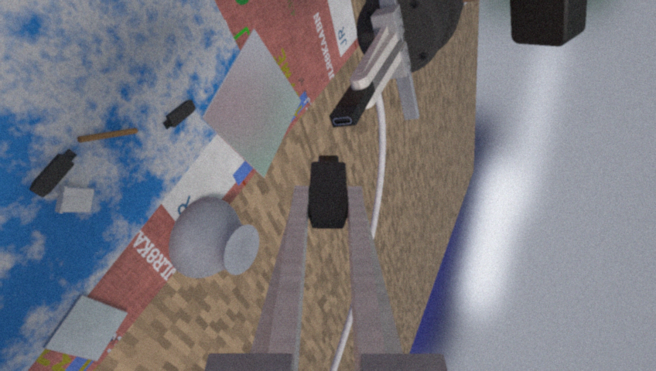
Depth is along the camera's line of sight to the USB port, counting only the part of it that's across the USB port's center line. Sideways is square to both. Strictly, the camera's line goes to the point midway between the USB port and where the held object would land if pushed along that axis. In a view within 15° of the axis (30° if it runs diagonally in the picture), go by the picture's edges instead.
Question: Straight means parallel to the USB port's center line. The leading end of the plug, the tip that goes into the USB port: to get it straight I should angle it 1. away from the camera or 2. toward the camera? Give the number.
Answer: 2

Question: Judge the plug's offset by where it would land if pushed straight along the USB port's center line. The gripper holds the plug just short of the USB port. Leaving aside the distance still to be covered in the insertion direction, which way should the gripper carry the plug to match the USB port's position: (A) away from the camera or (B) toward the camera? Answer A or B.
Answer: A

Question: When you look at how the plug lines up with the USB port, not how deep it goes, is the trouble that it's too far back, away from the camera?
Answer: No

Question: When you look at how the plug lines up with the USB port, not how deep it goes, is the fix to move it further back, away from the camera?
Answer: Yes

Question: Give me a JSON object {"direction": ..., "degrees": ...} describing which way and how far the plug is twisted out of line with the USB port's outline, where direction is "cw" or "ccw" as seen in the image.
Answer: {"direction": "cw", "degrees": 17.6}

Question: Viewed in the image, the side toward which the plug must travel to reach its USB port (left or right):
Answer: Left

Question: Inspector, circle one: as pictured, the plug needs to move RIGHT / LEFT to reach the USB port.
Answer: Left

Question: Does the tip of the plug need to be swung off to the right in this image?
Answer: Yes.

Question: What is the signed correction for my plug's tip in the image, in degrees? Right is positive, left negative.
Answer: 15.0°

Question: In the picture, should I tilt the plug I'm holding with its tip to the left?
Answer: No
